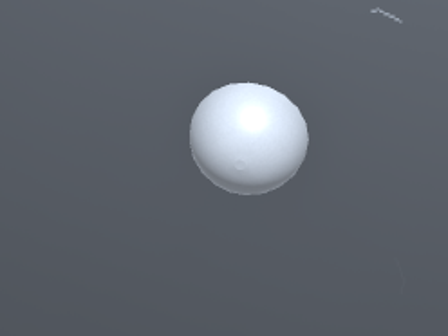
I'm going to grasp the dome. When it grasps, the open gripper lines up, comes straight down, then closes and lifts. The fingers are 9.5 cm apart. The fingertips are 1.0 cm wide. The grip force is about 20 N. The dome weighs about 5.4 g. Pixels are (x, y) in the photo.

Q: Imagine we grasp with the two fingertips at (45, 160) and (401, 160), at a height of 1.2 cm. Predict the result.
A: It slips out of the fingers as they lift.
